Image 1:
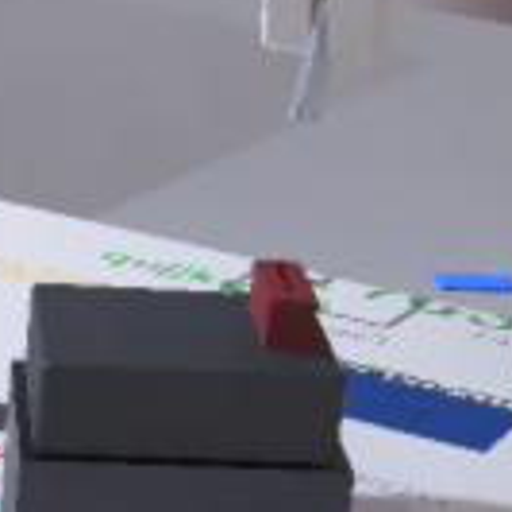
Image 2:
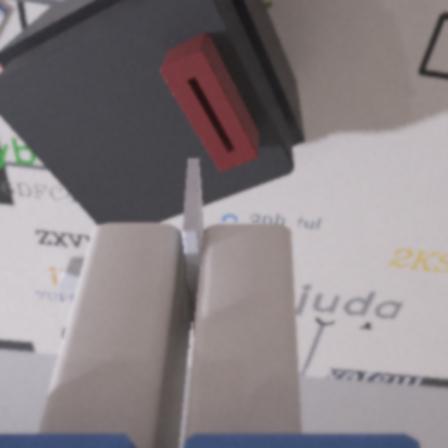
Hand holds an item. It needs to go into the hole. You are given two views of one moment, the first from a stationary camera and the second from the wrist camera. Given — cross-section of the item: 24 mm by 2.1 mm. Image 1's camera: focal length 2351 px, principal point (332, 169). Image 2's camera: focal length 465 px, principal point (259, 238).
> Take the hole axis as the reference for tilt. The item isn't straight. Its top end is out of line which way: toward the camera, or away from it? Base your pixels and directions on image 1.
away

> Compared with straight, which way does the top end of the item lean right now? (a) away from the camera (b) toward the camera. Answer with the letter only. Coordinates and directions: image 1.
a

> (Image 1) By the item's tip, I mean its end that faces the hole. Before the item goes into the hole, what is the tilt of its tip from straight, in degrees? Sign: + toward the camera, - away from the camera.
+11°

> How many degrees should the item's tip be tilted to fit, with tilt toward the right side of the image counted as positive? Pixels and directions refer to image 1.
9°

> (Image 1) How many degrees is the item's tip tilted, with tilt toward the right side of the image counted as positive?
-9°
